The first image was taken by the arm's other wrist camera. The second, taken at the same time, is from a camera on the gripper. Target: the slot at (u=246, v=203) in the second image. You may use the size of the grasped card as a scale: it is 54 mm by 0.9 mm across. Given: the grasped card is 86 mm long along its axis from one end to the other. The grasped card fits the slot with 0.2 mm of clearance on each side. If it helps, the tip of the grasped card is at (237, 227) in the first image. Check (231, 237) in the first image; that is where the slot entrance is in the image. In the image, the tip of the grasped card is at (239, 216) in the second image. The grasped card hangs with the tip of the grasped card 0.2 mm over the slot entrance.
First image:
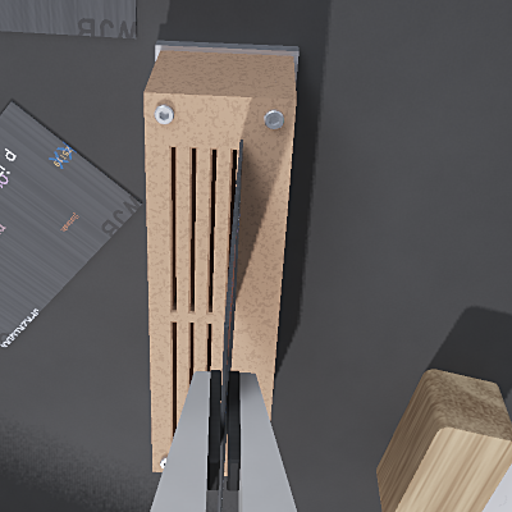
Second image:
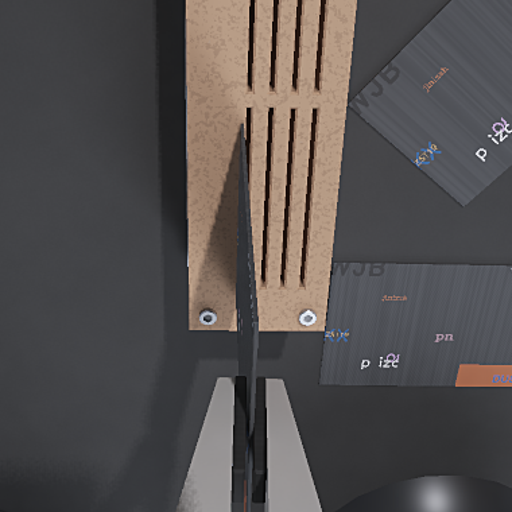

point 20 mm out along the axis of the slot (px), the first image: (228, 274)
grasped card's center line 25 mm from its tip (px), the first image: (234, 273)
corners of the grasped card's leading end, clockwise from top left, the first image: (239, 144), (243, 144), (235, 301), (232, 300)
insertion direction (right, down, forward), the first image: [0.06, -0.54, 0.84]
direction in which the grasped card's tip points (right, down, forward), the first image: [0.06, -0.54, 0.84]
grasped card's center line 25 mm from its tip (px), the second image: (242, 265)
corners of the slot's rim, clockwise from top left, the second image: (246, 112), (251, 112), (245, 284), (241, 284)
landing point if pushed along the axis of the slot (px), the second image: (239, 215)
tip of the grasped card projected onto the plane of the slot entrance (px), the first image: (237, 226)

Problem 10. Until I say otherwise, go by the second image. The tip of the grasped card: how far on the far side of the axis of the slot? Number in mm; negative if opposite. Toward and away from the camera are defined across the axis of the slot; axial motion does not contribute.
+3.5

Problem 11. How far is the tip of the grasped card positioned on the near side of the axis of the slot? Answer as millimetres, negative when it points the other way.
-3.5

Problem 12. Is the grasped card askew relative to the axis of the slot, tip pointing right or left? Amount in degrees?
0°
